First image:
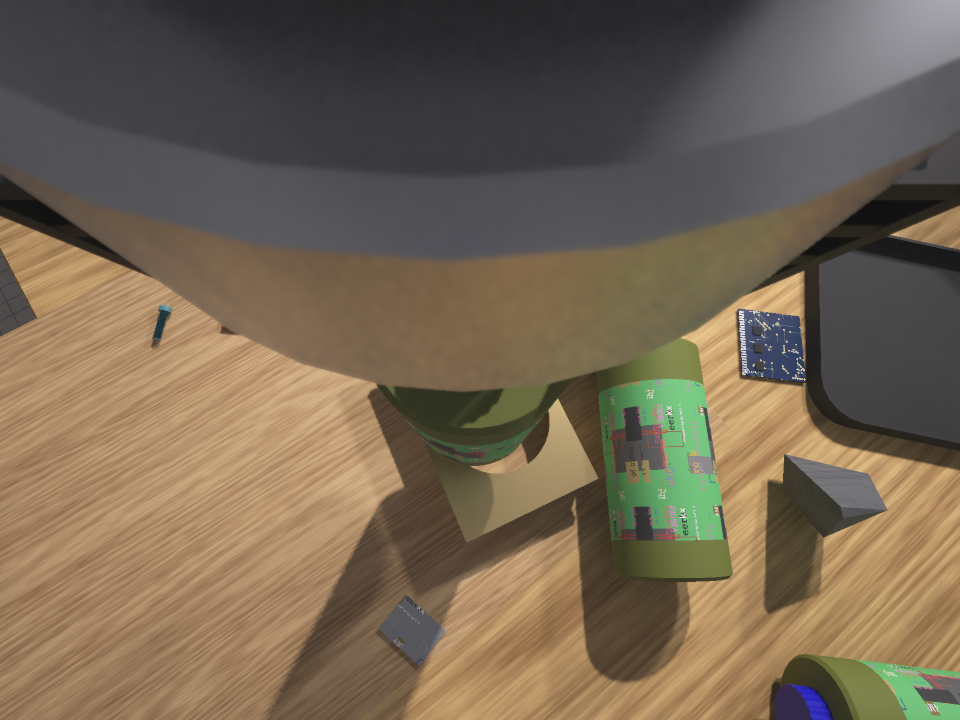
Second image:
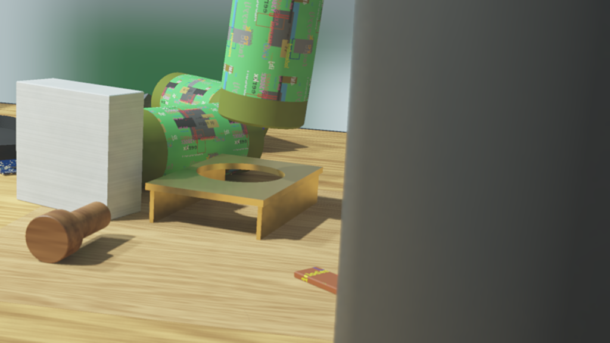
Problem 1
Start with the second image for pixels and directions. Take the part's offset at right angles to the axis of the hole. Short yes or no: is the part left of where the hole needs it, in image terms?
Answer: No

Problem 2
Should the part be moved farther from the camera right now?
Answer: Yes

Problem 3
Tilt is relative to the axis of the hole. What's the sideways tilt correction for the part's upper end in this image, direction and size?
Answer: Left, 5°

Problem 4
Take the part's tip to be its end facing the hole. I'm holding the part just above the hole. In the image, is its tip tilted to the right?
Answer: No

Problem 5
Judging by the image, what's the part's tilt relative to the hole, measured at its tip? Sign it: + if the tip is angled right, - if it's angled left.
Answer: -5°
